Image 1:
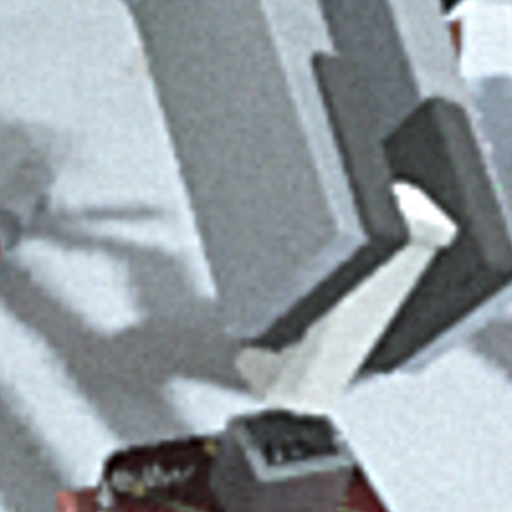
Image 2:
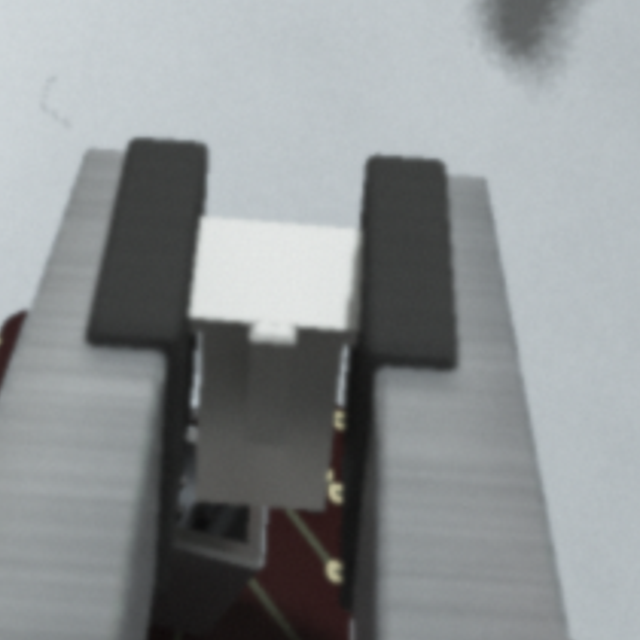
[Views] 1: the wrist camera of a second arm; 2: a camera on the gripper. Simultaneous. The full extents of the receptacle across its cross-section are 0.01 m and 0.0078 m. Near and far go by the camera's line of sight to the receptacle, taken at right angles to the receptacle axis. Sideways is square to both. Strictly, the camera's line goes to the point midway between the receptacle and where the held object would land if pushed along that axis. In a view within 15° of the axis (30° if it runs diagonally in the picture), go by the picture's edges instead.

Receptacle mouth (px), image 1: [292, 437]
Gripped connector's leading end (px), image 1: [279, 392]
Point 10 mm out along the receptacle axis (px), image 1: [314, 376]
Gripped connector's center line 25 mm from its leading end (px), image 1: [396, 205]
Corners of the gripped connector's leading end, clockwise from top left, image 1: [233, 366], [295, 379], [324, 417], [261, 406]
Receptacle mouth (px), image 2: [192, 485]
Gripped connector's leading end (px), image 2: [263, 462]
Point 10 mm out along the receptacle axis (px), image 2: [242, 416]
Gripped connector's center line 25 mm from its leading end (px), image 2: [277, 279]
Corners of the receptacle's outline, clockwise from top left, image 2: [138, 426], [253, 459], [247, 544], [128, 512]
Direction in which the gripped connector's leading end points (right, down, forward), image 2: [-0.08, 0.72, 0.69]
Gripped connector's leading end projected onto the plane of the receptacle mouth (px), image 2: [228, 509]
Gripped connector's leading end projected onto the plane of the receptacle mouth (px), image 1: [264, 434]
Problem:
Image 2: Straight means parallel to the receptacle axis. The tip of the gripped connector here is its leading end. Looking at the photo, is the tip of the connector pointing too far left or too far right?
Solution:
It's pointing too far right.
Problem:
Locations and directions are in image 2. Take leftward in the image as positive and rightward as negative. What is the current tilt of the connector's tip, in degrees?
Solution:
-15.8°
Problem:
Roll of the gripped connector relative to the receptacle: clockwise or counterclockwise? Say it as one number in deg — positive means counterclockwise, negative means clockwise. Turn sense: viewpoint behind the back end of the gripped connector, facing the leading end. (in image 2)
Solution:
-0.6
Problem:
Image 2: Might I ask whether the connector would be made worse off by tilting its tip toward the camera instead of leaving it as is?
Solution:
No
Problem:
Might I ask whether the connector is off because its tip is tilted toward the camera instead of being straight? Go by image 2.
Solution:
No
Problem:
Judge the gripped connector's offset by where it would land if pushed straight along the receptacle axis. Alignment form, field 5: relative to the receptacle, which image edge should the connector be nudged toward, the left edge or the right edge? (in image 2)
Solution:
Left edge
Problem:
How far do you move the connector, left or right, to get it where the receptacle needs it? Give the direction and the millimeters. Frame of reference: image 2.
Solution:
3.4 mm left
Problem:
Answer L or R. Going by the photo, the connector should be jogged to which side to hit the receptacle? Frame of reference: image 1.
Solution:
R
